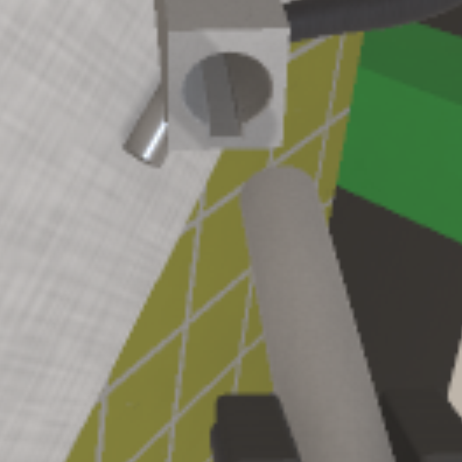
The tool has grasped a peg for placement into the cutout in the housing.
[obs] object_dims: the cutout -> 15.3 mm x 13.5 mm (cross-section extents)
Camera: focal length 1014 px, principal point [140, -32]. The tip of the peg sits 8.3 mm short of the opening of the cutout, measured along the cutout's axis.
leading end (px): [278, 196]
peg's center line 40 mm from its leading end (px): [331, 427]
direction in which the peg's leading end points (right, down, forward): [-0.04, -0.47, 0.88]
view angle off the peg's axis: 41.9°
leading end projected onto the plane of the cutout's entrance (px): [270, 162]
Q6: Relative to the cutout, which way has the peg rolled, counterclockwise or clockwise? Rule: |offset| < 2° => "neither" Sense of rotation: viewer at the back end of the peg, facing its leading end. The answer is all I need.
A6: clockwise
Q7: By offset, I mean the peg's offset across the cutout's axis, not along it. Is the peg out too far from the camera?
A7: Yes
